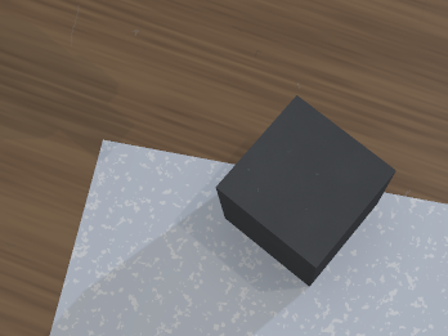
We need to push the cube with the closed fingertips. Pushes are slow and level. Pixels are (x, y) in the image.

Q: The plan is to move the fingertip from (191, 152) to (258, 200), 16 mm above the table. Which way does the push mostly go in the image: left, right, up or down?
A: right

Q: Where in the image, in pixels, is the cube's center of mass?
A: (303, 196)

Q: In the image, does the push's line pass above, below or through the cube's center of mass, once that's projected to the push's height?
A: Below it

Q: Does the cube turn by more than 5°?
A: Yes.
